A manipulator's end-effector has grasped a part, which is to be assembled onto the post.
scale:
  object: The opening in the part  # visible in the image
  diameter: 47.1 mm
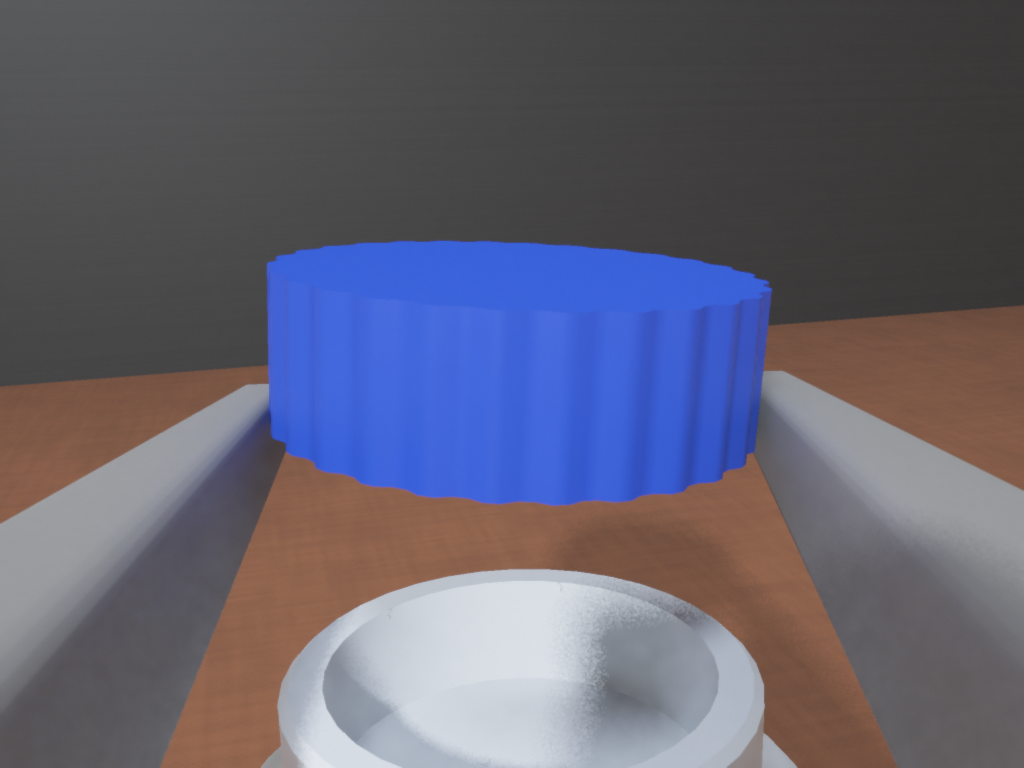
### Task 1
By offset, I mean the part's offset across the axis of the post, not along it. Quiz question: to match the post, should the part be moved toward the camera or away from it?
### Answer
Toward it

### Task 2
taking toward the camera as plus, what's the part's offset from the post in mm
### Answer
-16.2 mm

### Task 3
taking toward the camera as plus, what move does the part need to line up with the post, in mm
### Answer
+16.2 mm

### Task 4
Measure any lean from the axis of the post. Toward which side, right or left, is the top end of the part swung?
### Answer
right

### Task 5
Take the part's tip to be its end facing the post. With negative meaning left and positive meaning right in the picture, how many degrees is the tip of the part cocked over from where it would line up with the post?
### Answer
-4°

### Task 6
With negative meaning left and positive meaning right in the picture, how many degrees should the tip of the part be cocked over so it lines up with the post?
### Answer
4°
